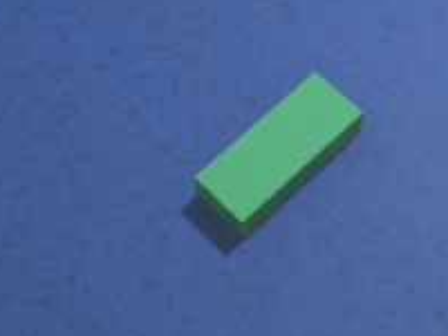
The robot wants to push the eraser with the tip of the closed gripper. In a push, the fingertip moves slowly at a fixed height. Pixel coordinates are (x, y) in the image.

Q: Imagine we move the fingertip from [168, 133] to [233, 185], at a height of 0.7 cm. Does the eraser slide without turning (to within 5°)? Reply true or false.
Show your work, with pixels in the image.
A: In the image, it goes mostly right.
The center of mass is at [280, 152].
The push's line passes below the center of mass.
Pushing right, below the center of mass, turns it counterclockwise.
Answer: false
